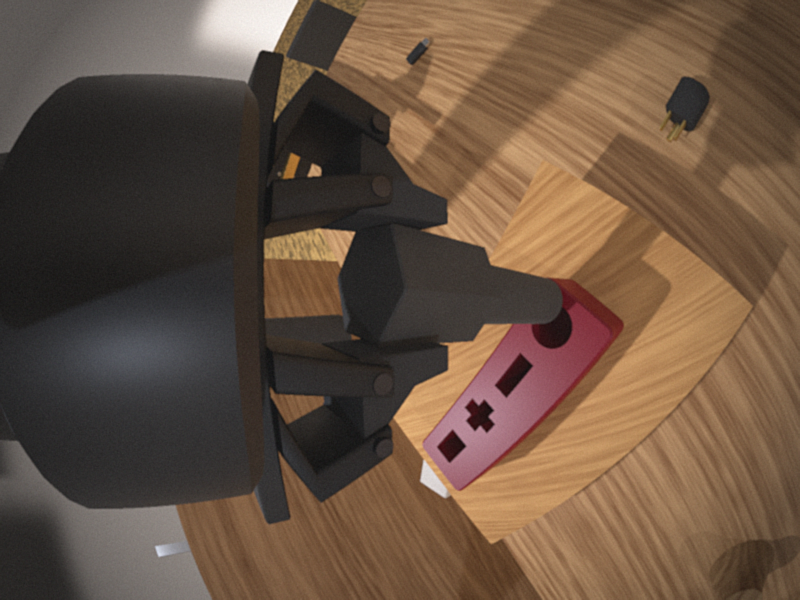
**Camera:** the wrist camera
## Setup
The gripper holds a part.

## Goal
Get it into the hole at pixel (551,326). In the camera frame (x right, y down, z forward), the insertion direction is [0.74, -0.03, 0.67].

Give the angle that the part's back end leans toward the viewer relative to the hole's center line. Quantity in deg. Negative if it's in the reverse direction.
-3
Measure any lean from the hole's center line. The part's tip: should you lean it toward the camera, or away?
away
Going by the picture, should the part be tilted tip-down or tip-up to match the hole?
tip-up
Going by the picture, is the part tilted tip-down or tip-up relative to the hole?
tip-down
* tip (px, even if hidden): [543, 300]
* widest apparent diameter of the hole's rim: 45 px
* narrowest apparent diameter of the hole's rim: 41 px
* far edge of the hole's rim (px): [531, 329]
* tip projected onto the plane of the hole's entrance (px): [547, 300]
